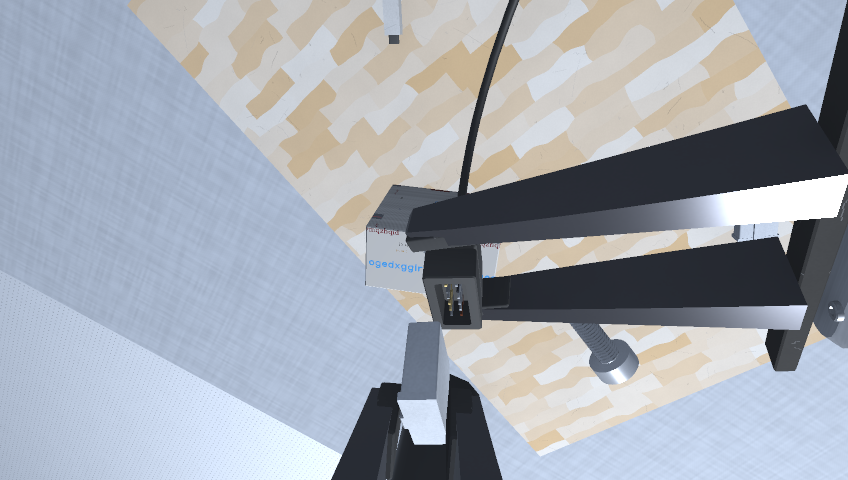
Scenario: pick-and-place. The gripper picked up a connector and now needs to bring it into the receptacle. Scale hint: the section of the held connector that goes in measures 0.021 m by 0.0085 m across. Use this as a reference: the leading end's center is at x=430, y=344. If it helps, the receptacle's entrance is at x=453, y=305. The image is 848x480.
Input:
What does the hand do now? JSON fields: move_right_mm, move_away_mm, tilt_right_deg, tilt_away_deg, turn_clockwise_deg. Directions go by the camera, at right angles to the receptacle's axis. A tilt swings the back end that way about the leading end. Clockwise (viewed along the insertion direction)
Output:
{"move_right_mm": 5.8, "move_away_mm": -1.3, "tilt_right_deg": -1, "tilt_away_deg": 6, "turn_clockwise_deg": 1}

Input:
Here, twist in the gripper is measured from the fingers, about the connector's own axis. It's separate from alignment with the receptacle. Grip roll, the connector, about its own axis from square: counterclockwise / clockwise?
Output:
counterclockwise

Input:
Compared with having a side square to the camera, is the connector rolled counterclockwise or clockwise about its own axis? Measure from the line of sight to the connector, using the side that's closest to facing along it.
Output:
counterclockwise

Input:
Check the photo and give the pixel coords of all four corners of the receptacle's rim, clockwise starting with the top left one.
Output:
x=433, y=284, x=465, y=283, x=471, y=325, x=443, y=325

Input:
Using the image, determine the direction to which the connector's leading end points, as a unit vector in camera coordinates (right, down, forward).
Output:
[0.07, -0.68, 0.73]

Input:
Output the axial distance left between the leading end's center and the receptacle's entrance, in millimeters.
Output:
12.5 mm

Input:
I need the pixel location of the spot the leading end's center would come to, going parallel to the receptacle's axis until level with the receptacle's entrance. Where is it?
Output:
x=433, y=306

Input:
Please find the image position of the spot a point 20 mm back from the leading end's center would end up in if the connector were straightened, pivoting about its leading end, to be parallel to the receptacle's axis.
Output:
x=423, y=417
